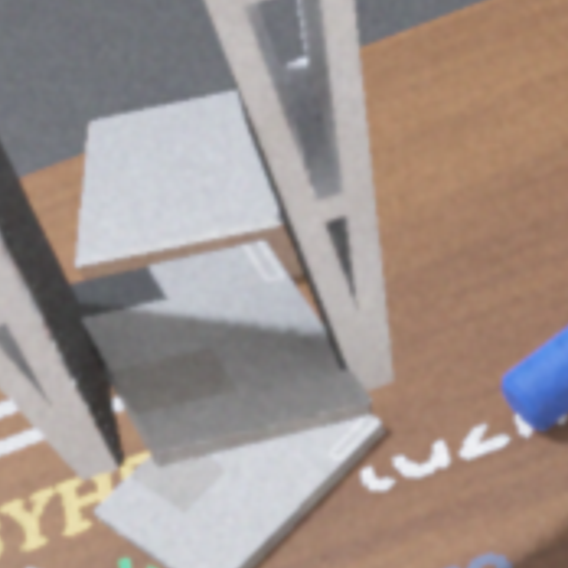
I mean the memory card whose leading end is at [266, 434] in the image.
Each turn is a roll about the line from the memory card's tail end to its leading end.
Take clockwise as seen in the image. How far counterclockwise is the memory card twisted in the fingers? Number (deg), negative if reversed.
-17

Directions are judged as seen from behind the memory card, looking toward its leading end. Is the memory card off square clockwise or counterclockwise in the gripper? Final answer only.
Counterclockwise

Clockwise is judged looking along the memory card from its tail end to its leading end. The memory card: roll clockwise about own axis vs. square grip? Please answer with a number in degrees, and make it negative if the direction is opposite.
-17

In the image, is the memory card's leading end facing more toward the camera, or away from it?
Toward
